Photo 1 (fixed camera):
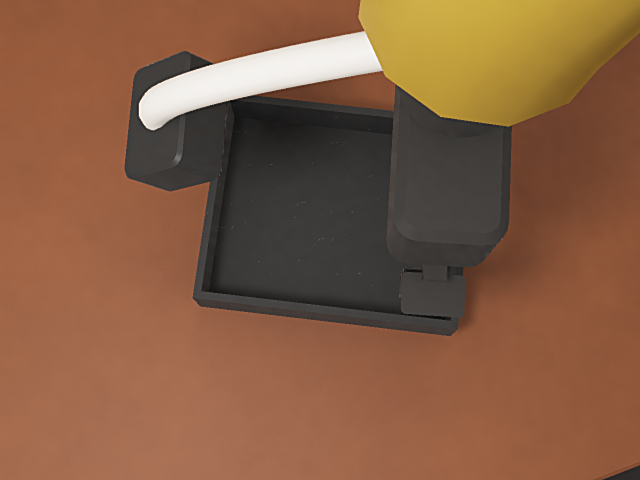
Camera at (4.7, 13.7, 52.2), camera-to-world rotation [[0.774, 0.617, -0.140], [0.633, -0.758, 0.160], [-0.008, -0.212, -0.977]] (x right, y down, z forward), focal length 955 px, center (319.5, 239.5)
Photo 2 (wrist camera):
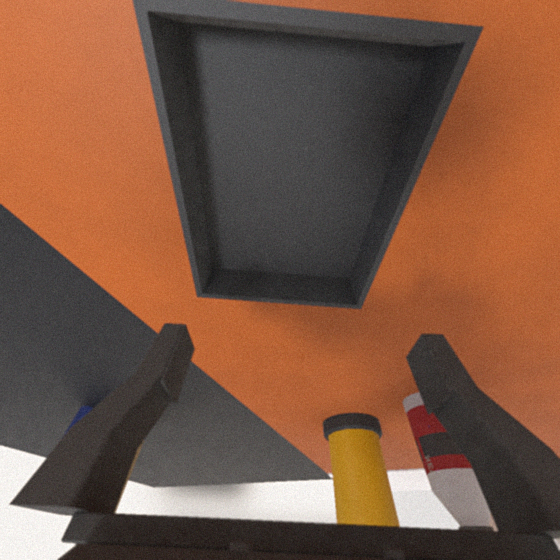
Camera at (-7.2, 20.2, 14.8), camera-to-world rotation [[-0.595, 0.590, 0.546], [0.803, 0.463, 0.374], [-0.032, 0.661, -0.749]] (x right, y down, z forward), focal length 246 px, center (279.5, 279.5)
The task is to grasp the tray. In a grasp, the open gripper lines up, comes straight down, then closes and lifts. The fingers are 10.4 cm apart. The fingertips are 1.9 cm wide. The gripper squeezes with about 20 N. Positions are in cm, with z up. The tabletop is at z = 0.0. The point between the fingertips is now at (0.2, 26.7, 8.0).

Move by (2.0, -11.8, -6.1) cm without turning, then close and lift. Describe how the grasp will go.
It's held firmly, and lifts cleanly.

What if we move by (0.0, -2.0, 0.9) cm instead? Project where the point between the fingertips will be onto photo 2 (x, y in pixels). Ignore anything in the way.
(264, 342)

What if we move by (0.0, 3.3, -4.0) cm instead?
(339, 307)
